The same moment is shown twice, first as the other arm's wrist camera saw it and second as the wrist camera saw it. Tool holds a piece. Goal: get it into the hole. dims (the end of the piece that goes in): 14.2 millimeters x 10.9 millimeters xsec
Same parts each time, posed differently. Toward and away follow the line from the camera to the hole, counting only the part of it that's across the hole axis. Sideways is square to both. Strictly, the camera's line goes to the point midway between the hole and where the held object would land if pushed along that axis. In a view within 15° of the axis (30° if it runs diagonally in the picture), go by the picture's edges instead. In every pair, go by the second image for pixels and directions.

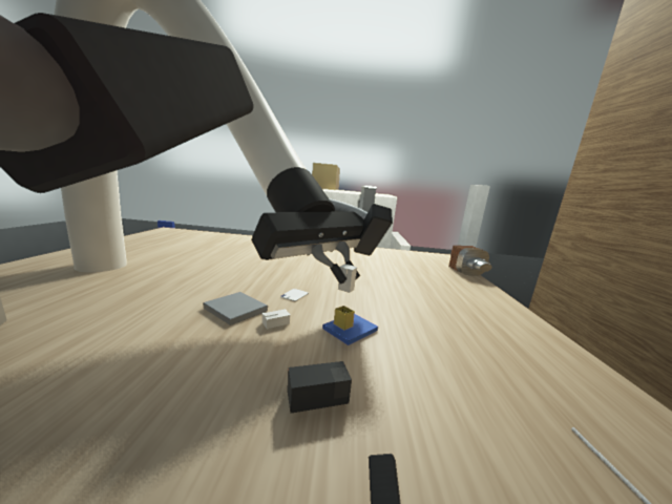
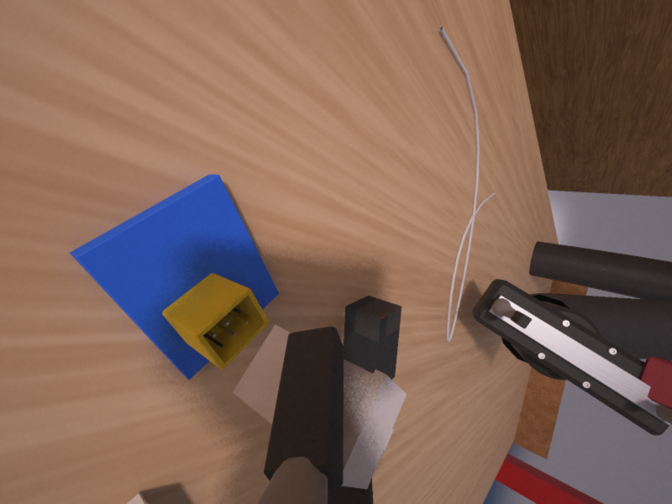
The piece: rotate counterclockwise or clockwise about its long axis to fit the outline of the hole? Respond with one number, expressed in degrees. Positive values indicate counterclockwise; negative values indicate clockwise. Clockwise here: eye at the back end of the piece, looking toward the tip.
-17
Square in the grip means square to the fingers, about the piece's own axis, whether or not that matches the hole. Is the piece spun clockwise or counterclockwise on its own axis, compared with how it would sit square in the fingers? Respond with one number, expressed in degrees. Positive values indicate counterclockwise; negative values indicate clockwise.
17

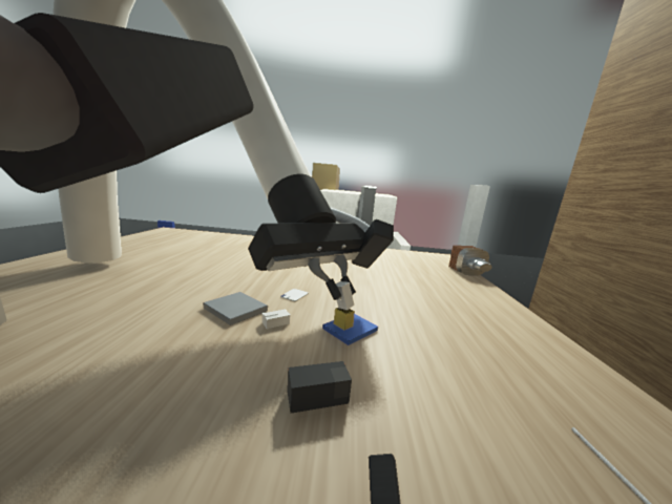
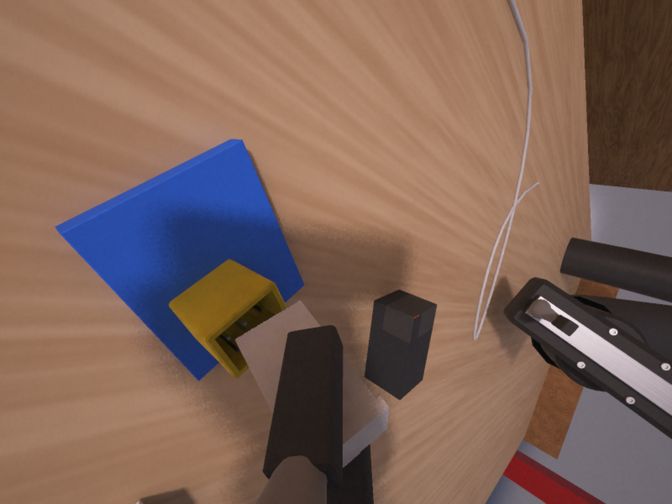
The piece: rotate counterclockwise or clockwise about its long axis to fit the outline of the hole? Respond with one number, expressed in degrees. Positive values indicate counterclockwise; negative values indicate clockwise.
1
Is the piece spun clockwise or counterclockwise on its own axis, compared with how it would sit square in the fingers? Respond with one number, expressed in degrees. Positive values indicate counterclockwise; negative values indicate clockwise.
-2

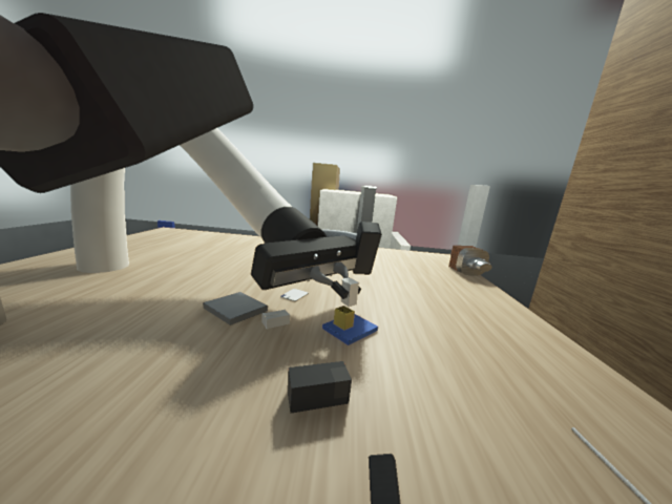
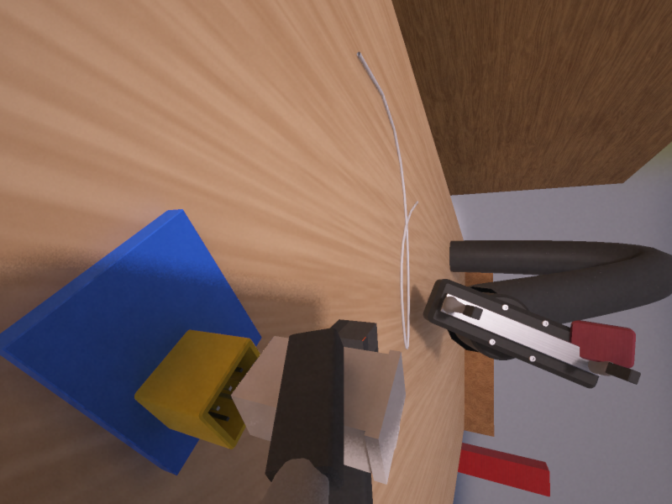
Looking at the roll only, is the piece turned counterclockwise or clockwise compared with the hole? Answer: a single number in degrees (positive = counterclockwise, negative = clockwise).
-9
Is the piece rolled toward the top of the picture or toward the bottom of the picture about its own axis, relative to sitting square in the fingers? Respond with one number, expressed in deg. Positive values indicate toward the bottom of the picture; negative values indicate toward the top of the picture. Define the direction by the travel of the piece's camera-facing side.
-9

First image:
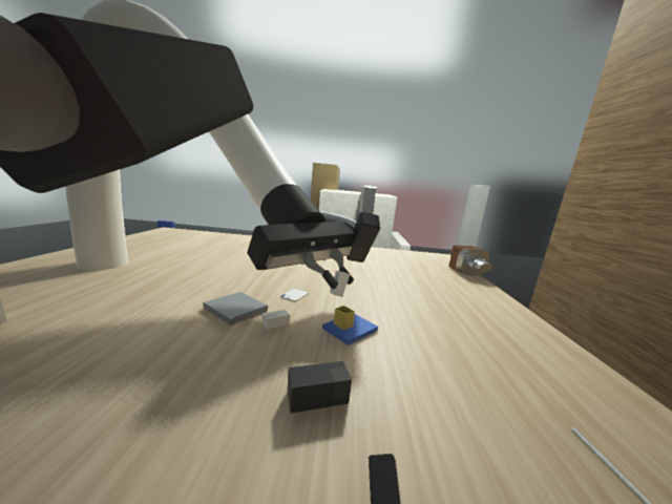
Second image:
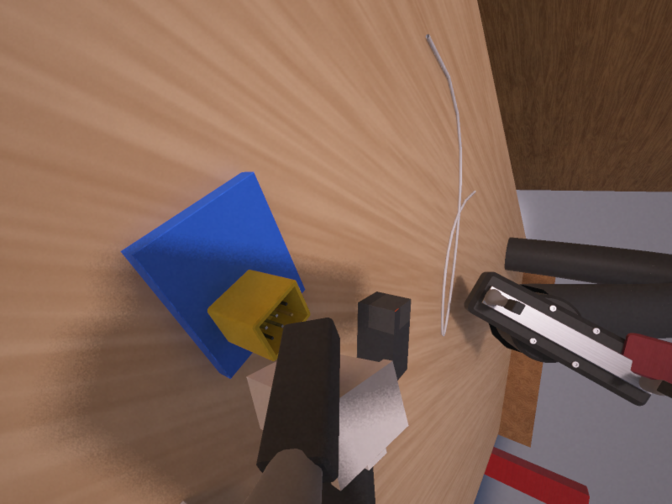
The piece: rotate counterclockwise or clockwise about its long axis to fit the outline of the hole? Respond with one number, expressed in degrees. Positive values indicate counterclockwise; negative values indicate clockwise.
25
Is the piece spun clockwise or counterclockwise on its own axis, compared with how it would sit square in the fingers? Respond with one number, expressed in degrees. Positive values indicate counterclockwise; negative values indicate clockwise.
-24

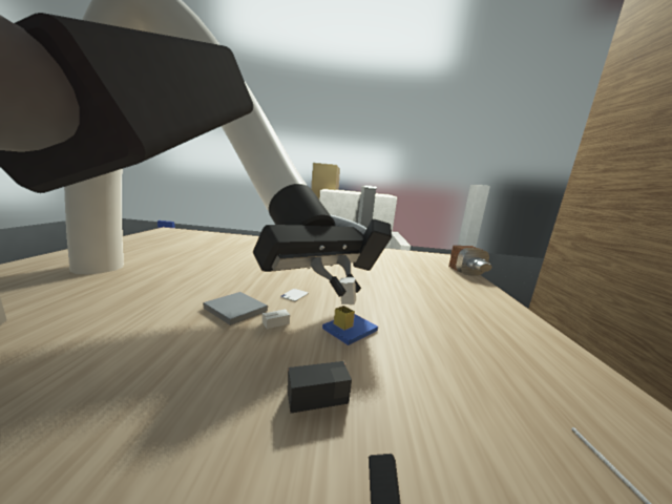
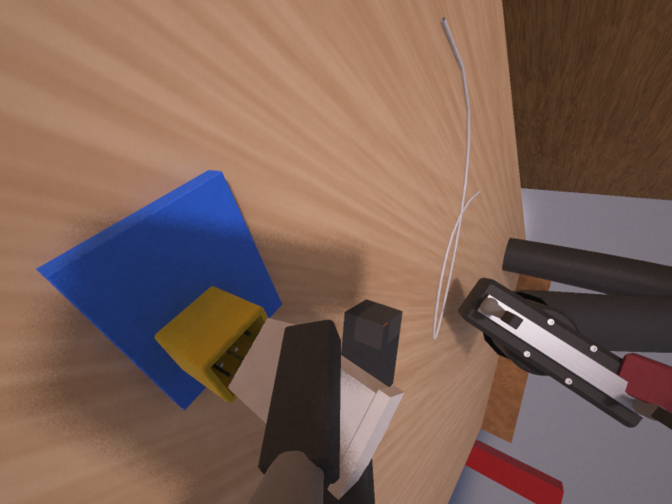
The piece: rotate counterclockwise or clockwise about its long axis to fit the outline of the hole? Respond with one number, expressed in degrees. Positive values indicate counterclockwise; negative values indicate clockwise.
-31
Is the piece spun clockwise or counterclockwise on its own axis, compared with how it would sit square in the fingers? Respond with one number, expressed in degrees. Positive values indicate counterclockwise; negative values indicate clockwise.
31

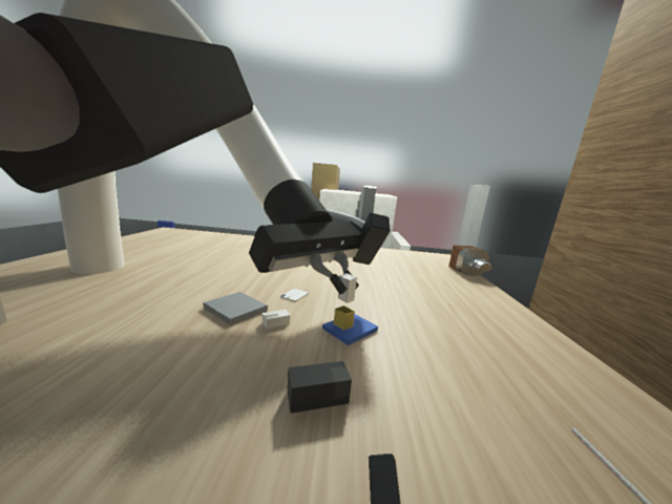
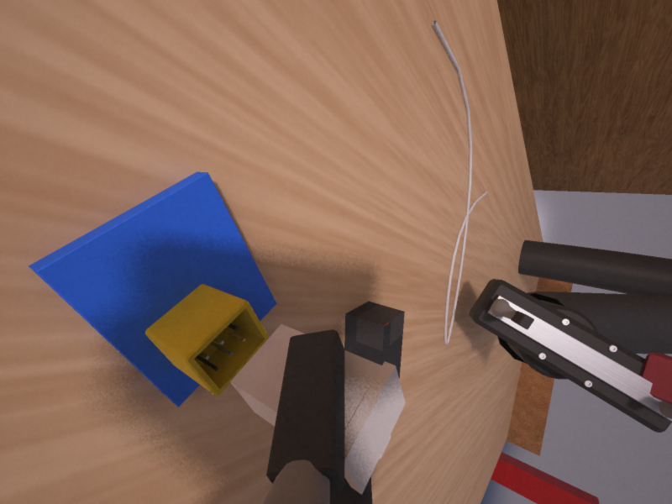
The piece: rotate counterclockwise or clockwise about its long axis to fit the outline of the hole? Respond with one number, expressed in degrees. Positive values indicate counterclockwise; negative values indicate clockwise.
0
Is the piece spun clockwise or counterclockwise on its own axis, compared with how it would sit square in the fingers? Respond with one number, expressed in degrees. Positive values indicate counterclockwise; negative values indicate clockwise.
0
